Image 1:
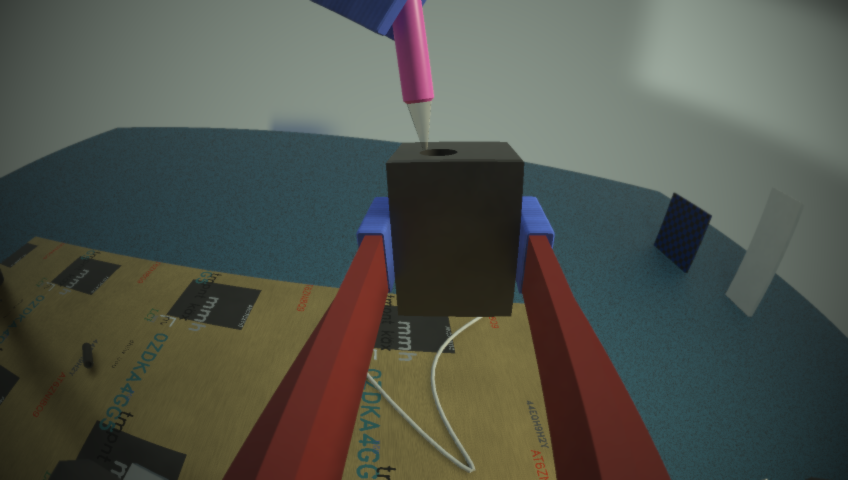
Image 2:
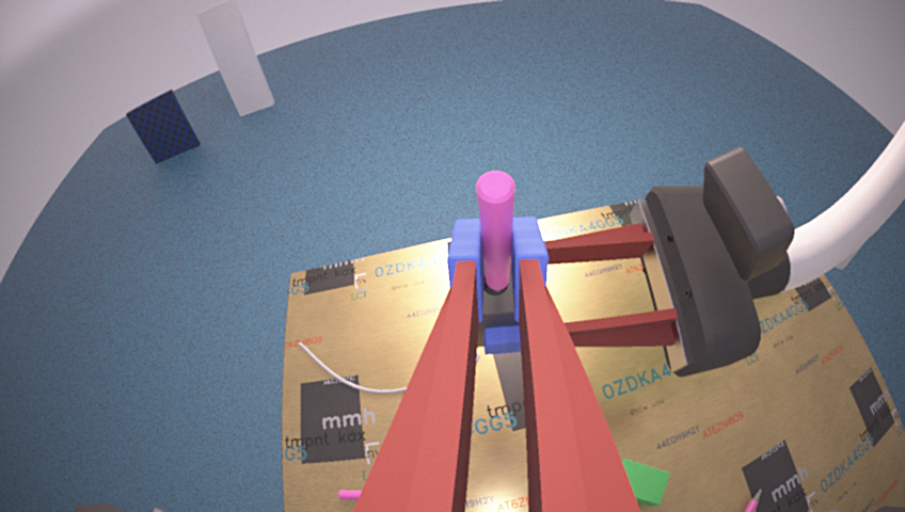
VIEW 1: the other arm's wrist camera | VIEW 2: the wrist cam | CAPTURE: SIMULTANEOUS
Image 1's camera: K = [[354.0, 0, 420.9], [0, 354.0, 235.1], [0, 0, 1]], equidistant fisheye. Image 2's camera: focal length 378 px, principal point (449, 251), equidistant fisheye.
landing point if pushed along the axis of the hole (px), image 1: (425, 152)
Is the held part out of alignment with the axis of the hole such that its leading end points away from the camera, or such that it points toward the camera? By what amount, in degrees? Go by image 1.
1 degree toward
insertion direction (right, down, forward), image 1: [0.04, 0.91, 0.41]
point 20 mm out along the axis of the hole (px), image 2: (494, 264)
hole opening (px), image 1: (438, 152)
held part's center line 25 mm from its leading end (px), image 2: (497, 271)
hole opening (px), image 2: (495, 283)
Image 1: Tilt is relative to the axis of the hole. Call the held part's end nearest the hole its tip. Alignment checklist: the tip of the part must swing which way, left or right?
left
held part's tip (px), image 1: (425, 149)
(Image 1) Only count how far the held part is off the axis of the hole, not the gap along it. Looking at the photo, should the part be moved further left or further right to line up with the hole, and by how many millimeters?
Further right, 4.2 mm
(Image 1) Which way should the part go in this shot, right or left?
It should go right.
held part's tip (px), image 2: (497, 290)
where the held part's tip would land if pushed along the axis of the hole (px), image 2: (497, 291)
